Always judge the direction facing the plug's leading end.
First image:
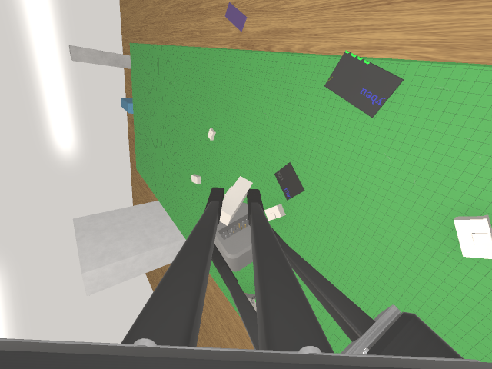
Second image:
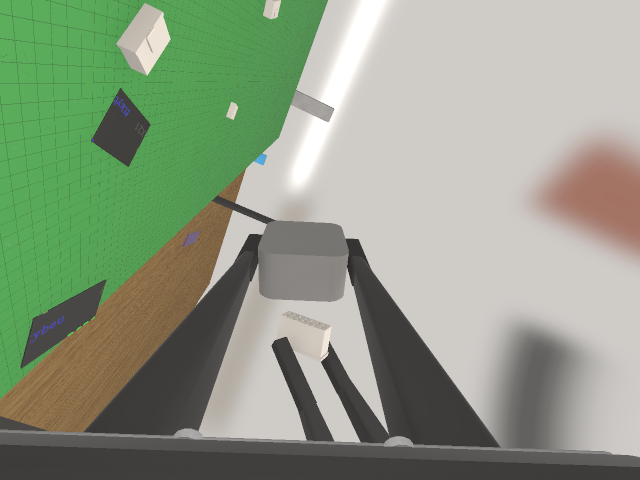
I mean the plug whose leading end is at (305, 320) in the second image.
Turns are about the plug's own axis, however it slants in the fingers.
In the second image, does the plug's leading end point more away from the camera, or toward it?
Toward
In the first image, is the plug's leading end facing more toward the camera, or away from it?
Away
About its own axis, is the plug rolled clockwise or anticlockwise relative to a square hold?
Anticlockwise
